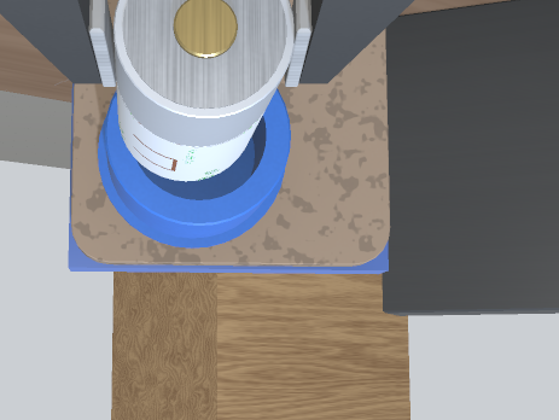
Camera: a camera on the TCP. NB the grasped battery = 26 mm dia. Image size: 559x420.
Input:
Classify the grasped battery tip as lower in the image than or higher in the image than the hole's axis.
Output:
Higher
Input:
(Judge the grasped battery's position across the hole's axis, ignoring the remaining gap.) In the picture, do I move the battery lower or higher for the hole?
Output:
Move it lower in the picture.
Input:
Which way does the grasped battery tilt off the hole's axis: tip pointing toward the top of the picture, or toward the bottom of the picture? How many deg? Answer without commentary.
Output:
0.0°
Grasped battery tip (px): [186, 114]
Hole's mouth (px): [198, 132]
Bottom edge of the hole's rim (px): [198, 200]
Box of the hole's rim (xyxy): [130, 67, 265, 199]
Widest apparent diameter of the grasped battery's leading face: 136 px
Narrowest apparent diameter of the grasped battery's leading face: 131 px
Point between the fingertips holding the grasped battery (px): [200, 67]
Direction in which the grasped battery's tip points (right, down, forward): [-0.07, 0.14, 0.99]
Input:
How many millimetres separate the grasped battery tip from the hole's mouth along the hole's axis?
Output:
Unclear from nearly end-on: about 0 to 21 mm. A side view would settle it.
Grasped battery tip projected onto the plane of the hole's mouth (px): [185, 119]
